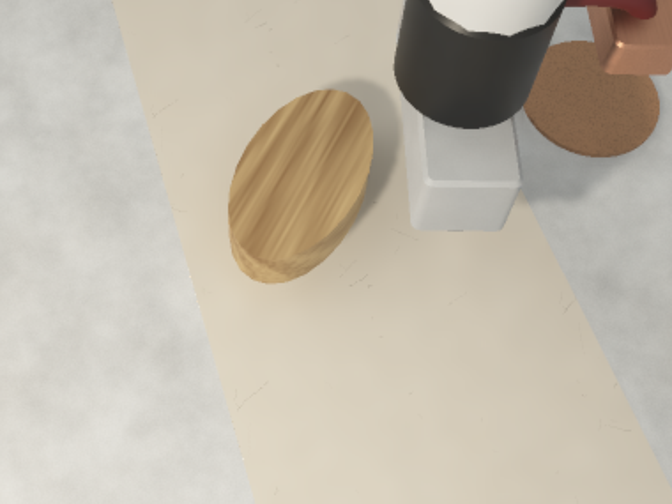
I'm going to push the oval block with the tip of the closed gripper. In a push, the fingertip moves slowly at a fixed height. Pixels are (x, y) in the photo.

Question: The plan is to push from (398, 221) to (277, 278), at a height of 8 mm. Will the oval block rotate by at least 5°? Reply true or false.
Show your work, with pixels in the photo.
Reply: In the photo, it goes mostly left.
The center of mass is at (301, 183). Projected to the push's height, it's at (300, 190).
The push's line passes below the center of mass.
Pushing left, below the center of mass, turns it clockwise.
Answer: true
